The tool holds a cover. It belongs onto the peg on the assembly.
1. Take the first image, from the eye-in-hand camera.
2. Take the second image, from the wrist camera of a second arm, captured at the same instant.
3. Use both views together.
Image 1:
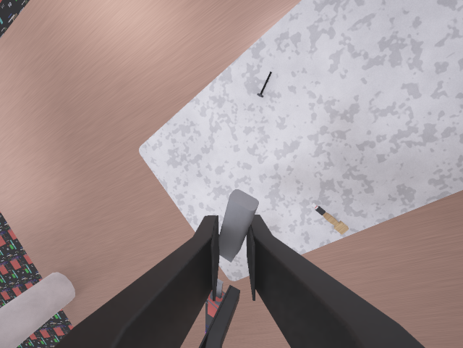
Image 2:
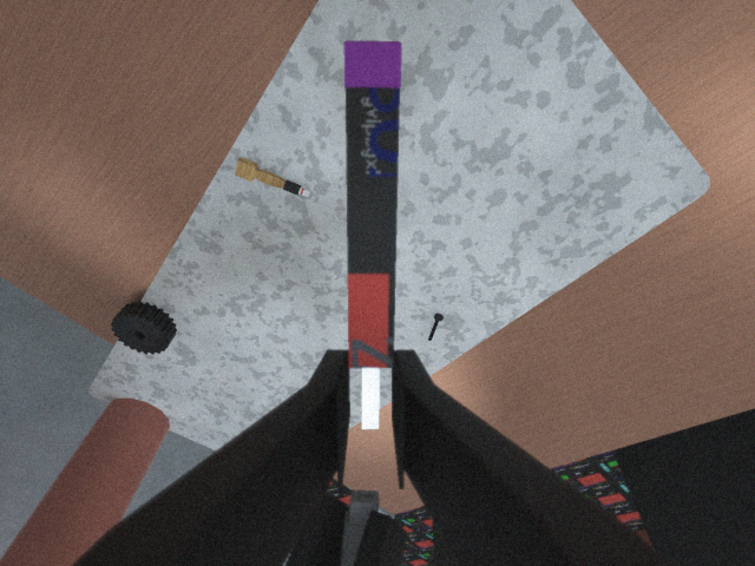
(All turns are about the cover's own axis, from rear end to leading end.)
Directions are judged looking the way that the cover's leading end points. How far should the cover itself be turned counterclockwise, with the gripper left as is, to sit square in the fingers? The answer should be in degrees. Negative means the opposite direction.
31
